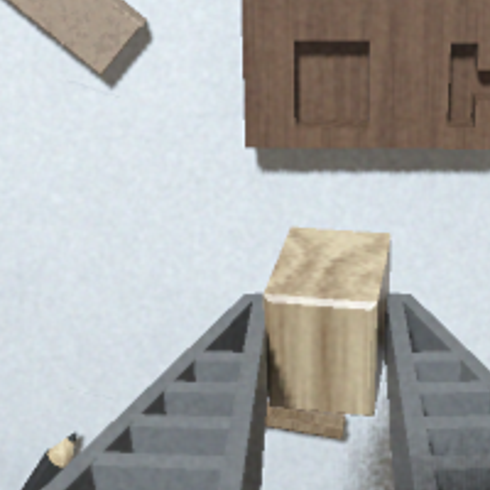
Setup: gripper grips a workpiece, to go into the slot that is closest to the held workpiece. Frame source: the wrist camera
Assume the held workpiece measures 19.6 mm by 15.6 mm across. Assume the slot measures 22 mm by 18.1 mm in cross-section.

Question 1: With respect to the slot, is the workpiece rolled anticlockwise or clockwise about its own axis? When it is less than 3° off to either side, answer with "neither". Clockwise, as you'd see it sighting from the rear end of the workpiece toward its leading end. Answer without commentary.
neither
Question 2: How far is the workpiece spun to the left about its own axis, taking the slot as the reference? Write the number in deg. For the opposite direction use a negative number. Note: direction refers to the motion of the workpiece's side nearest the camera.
0
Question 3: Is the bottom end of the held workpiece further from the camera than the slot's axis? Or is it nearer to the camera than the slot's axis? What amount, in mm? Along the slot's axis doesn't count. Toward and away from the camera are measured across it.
further, 6.2 mm
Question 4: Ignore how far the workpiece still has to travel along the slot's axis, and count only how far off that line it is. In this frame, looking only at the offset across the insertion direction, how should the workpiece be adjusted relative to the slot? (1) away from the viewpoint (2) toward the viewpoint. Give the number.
2
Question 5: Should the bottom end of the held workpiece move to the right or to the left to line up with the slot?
left
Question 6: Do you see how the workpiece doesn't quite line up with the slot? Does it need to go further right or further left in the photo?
It needs to go further left.
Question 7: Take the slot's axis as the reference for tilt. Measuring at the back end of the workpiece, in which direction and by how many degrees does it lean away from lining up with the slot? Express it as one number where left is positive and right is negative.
+9°
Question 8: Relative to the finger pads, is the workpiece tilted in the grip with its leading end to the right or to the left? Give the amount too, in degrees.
right, 9°
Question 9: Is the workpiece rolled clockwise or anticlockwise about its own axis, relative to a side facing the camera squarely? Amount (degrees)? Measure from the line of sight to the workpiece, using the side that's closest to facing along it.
anticlockwise, 13°
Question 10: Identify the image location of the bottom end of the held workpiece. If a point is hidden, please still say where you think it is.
(341, 282)
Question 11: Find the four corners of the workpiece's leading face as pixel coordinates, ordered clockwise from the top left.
(296, 229), (387, 235), (383, 333), (298, 326)
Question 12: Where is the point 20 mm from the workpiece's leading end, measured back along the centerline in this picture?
(321, 353)
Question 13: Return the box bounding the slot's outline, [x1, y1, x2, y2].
[293, 40, 370, 128]
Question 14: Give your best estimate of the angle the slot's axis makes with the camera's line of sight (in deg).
17°
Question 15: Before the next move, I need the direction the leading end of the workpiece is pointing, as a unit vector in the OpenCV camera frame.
[0.15, -0.40, 0.90]
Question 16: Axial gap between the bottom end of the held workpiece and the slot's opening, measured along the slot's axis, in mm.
86.0 mm
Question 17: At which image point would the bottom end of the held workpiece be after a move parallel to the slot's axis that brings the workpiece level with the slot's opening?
(336, 109)
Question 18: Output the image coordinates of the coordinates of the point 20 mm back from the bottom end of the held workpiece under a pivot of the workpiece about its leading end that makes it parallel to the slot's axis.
(342, 351)
